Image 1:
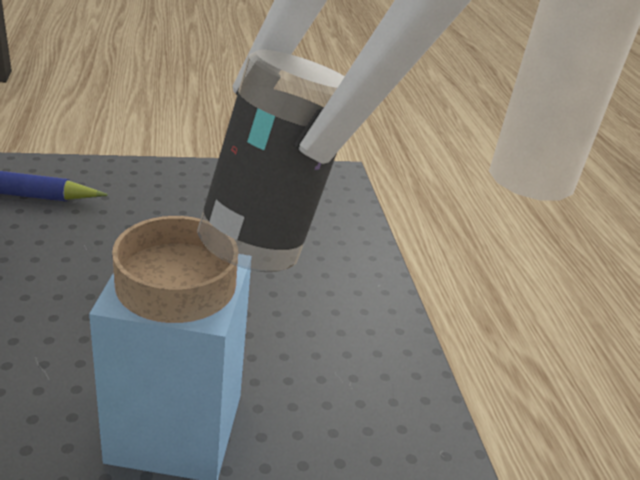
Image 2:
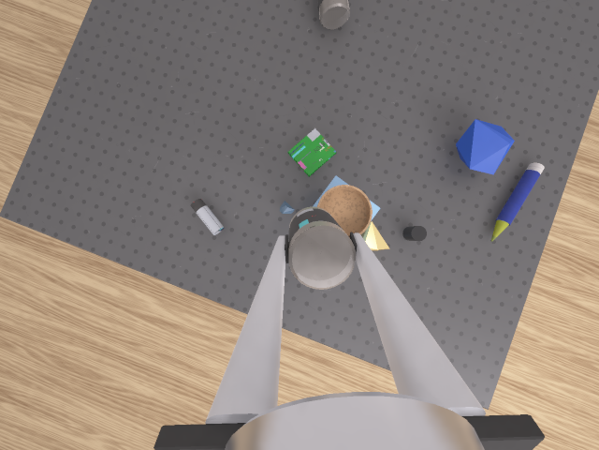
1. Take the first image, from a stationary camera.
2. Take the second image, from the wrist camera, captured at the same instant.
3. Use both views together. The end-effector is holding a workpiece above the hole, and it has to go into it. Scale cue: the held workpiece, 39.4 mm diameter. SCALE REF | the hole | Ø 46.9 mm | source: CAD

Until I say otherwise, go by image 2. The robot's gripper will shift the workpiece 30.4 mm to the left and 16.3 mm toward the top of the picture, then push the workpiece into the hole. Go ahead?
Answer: No. That move goes the wrong way. Swing the workpiece's back end 3° to the left and 16° toward the top of the picture, pivoting on its leading end. Move the workpiece 30.4 mm to the right and 16.3 mm toward the top of the picture. Then guide it straight in.
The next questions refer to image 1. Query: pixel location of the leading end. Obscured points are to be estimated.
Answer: (247, 247)
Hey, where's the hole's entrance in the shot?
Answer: (176, 250)
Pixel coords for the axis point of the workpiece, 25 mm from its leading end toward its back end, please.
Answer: (266, 188)
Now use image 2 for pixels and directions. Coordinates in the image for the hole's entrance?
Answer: (344, 212)
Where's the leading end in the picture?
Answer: (312, 229)
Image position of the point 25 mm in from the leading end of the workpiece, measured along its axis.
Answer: (315, 237)
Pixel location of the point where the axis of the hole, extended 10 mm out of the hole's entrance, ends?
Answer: (346, 211)
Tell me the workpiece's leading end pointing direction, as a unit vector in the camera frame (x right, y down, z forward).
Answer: [-0.04, -0.23, 0.97]
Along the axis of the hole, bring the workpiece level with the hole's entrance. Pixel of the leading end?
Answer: (311, 229)
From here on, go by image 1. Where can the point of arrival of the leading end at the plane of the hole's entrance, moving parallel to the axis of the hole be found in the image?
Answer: (244, 284)
